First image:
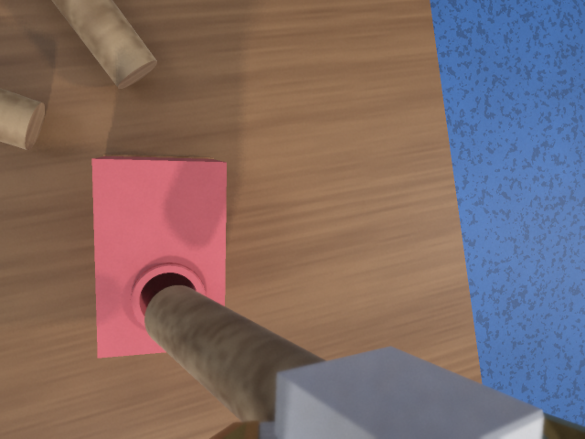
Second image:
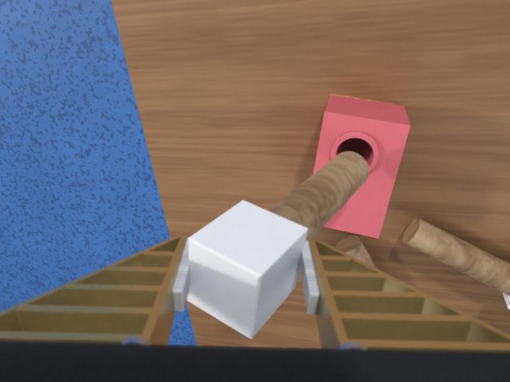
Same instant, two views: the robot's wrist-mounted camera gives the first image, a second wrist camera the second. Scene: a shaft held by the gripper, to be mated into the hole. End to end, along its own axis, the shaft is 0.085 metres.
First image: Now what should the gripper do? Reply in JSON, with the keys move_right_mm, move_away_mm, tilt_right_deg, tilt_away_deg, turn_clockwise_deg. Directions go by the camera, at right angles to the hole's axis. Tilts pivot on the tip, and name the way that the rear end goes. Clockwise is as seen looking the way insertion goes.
{"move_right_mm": -1.1, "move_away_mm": 0.6, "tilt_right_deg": -18, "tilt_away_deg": 1, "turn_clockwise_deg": 0}
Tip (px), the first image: (175, 315)
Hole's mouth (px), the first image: (168, 299)
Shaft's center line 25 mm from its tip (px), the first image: (219, 346)
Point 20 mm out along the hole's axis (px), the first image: (171, 326)
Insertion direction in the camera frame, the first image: [-0.28, -0.15, 0.95]
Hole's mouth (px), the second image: (354, 155)
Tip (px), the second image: (350, 169)
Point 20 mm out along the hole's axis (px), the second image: (352, 173)
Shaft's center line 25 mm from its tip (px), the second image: (323, 193)
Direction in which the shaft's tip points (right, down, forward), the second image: [0.54, -0.37, 0.76]
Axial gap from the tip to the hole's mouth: 14.8 mm
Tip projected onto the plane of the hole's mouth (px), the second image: (351, 156)
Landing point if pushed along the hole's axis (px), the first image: (172, 297)

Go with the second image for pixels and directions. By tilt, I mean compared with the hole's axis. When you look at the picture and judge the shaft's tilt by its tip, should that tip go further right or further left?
The tip should go further left.

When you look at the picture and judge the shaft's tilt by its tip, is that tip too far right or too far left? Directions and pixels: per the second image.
The tip is too far right.
